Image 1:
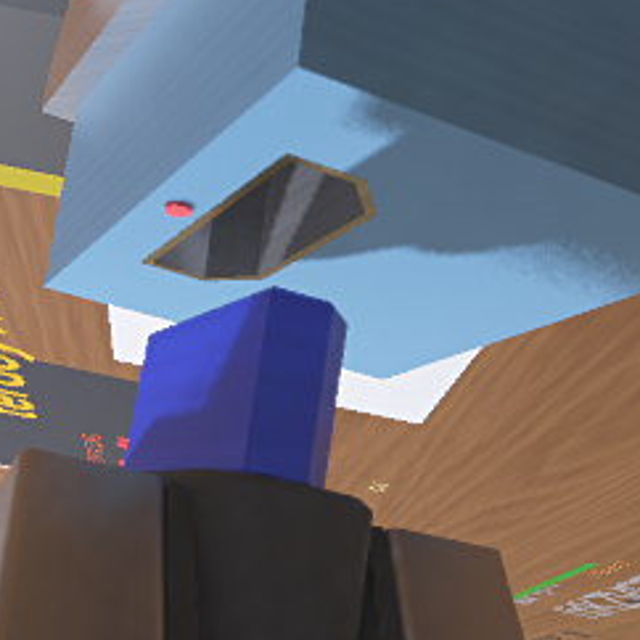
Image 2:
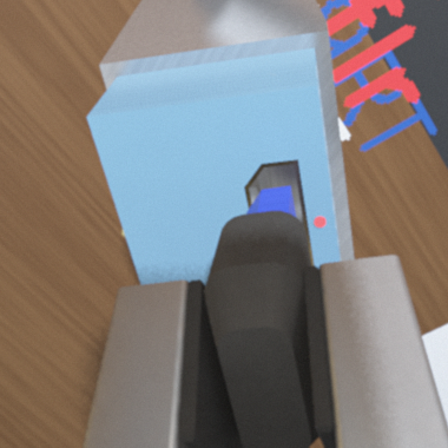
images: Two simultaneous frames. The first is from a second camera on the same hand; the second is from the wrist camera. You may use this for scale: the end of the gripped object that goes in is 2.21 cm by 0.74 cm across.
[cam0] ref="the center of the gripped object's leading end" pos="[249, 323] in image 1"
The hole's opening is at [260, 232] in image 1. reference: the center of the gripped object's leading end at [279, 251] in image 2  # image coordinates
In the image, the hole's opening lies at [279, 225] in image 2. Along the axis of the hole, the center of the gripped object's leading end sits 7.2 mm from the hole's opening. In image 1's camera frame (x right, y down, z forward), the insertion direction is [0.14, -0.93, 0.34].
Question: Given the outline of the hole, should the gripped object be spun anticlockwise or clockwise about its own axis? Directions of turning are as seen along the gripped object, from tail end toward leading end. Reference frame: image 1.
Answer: Clockwise

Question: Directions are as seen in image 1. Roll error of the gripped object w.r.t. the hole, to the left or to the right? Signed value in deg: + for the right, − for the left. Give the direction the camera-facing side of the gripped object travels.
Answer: -2

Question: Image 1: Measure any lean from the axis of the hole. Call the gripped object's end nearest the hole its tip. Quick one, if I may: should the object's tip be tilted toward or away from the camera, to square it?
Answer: Away

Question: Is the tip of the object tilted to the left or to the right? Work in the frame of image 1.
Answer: The tip is tilted to the right.

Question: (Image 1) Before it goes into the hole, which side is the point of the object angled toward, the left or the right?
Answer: It's angled toward the right.
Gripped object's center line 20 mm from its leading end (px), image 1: [202, 608]
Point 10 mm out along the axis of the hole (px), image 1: [245, 360]
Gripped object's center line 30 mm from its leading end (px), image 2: [266, 388]
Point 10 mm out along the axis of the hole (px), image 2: [278, 261]
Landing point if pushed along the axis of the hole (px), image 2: [280, 225]
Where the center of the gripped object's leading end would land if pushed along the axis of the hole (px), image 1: [259, 231]
